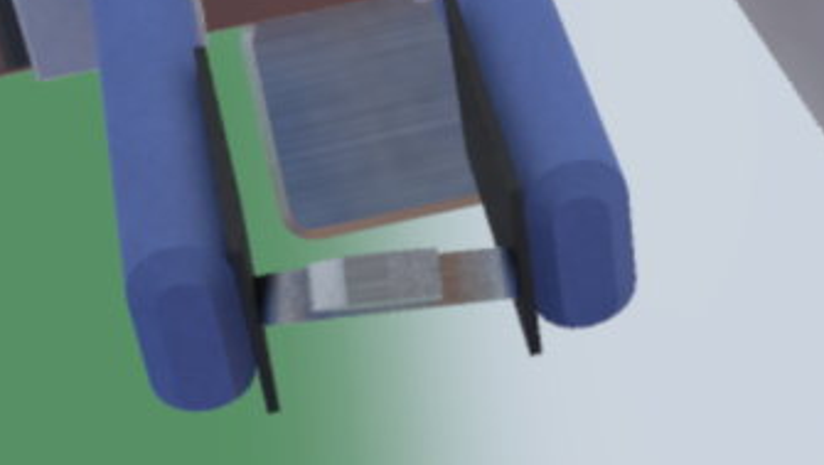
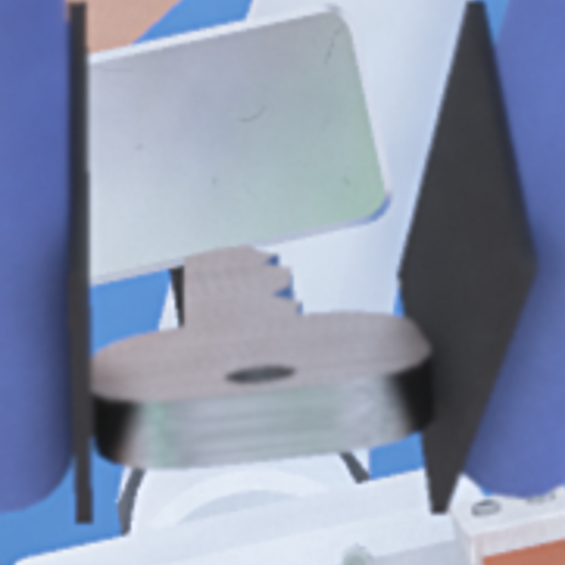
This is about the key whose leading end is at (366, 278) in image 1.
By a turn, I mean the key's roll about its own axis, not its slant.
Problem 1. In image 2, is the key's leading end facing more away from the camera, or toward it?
Away

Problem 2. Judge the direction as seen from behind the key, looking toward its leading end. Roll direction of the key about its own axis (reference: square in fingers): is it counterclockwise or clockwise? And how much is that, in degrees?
5.8° counterclockwise

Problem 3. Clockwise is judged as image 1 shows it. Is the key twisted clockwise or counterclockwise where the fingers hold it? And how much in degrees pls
5.8° clockwise

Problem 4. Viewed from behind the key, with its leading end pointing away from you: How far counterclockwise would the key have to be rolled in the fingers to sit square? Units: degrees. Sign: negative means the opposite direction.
-5.8

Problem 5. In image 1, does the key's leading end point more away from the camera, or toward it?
Toward
